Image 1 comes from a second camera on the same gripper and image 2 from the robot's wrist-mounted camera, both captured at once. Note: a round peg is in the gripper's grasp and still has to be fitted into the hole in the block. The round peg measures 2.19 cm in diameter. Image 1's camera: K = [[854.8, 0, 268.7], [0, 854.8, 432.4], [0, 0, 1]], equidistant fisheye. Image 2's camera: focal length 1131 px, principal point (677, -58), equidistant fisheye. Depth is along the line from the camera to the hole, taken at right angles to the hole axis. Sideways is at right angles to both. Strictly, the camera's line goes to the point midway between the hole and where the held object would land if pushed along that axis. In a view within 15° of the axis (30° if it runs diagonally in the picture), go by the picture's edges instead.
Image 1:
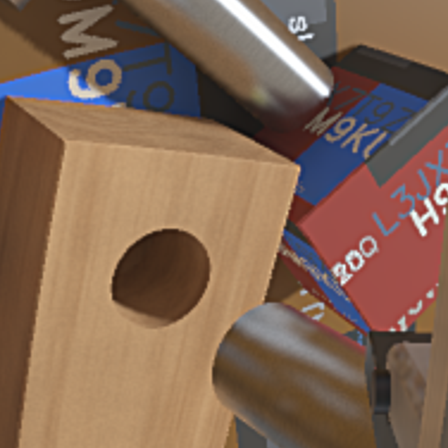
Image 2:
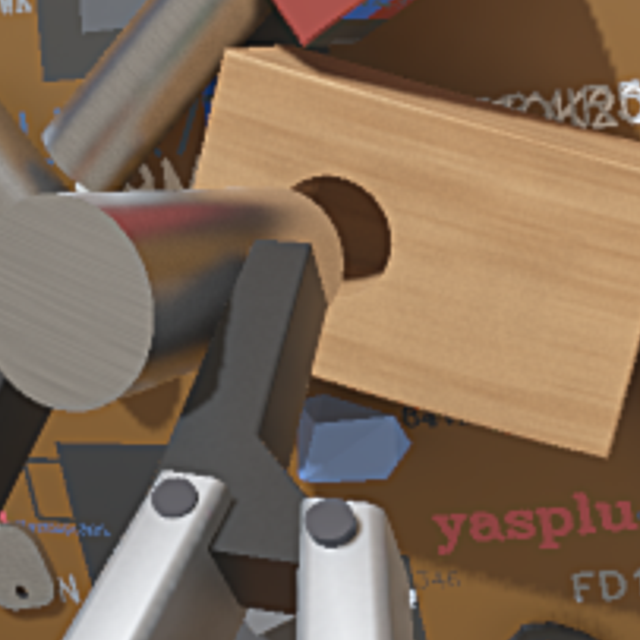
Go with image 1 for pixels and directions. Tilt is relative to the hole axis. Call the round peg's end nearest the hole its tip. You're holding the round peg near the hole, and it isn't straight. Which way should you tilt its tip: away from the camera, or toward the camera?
away

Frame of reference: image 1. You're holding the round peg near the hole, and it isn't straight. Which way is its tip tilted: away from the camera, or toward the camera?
toward

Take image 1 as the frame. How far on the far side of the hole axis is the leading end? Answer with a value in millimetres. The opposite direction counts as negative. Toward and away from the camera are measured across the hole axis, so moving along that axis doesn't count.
3.0

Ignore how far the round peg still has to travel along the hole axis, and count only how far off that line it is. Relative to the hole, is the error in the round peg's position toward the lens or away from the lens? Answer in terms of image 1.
Away from the lens

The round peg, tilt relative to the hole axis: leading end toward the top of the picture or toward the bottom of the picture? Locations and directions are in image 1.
Down

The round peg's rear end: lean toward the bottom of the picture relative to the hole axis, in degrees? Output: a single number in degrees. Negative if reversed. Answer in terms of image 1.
-7

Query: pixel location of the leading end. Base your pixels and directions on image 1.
(262, 359)

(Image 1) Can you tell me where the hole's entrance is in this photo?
(161, 279)

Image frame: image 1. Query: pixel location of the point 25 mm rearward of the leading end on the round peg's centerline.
(355, 419)

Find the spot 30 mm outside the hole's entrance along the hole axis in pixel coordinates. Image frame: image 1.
(229, 344)

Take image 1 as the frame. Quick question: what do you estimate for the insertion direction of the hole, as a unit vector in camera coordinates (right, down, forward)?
[-0.51, -0.53, 0.68]

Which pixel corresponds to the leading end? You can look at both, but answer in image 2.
(274, 259)

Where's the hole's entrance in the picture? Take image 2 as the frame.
(330, 238)

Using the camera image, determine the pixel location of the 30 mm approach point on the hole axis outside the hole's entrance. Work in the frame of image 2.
(280, 273)

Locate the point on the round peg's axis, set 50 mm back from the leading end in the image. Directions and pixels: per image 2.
(111, 293)

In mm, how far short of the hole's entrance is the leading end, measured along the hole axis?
35.9 mm

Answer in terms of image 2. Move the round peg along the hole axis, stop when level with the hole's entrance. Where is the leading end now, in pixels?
(335, 219)

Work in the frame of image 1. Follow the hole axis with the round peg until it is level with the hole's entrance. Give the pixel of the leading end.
(176, 280)
